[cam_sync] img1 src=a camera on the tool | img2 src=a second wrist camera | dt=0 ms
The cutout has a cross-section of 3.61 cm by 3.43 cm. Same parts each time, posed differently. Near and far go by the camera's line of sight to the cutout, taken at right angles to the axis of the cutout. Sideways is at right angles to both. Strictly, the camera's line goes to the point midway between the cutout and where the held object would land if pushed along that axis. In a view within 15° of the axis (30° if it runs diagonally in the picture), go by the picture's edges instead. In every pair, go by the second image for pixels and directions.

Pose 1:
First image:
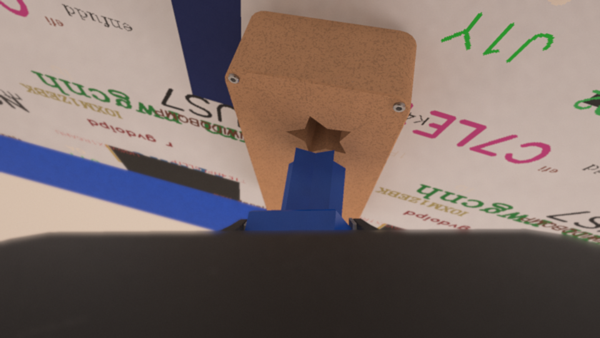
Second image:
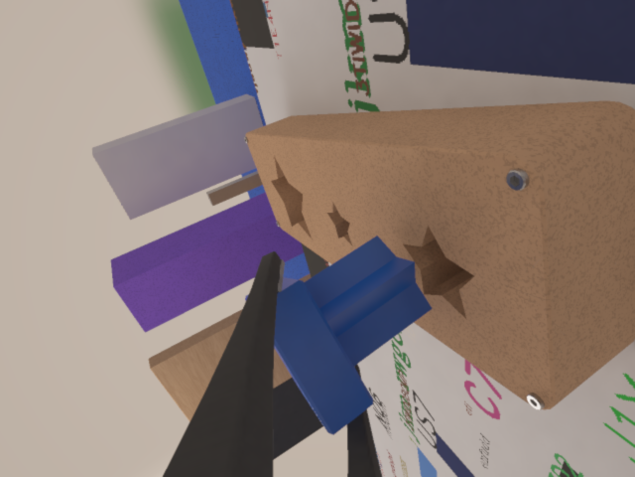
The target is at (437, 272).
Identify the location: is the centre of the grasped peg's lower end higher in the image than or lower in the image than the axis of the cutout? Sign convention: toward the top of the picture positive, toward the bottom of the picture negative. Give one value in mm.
5.9
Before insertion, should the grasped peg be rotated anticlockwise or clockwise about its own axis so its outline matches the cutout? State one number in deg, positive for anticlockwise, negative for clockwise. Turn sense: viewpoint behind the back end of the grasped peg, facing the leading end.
-23

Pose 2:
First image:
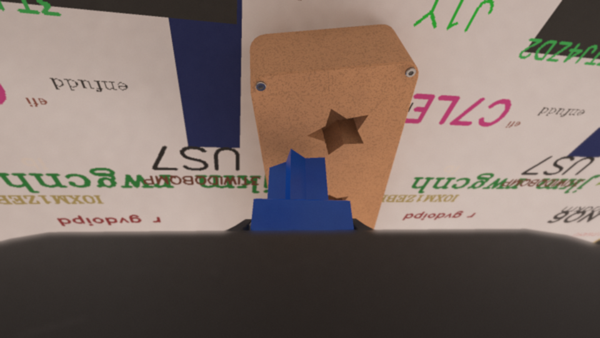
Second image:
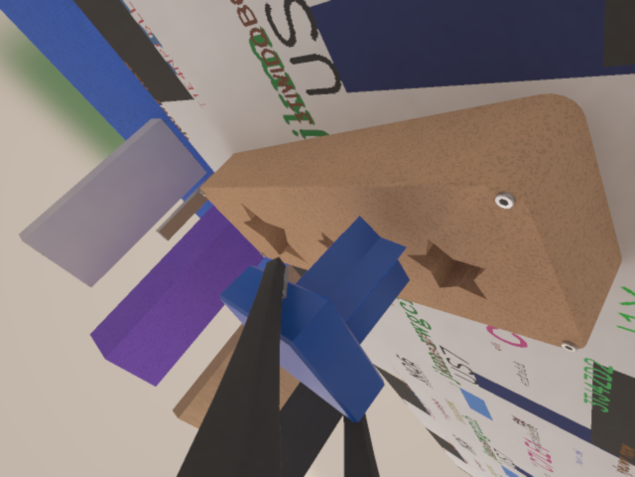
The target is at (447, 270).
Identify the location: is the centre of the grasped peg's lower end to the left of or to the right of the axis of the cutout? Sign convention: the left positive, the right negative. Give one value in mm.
26.5
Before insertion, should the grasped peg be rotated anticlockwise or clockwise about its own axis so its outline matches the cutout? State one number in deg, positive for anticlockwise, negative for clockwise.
5
